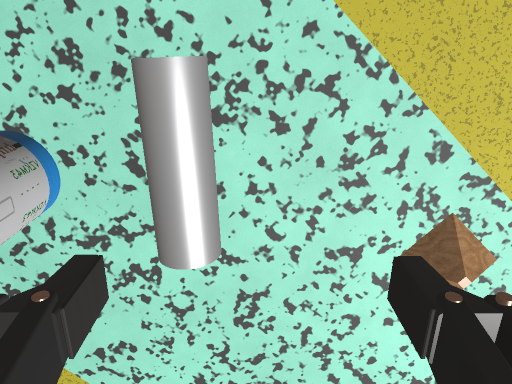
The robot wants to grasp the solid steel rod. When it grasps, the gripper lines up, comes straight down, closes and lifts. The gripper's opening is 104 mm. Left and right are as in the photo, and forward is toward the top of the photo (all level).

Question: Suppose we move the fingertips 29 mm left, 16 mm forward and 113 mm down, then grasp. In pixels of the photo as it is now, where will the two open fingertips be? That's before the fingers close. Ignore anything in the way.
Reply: (121, 155) and (286, 157)

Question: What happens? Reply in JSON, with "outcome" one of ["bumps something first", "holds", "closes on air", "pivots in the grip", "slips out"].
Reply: {"outcome": "holds"}

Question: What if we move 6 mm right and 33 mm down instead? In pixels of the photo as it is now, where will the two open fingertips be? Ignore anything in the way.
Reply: (146, 235) and (377, 236)

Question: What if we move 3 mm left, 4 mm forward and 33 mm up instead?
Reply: (51, 328) and (422, 329)

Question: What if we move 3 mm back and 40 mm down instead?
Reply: (138, 234) and (359, 235)

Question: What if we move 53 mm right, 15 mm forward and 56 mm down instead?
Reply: (252, 187) and (460, 188)
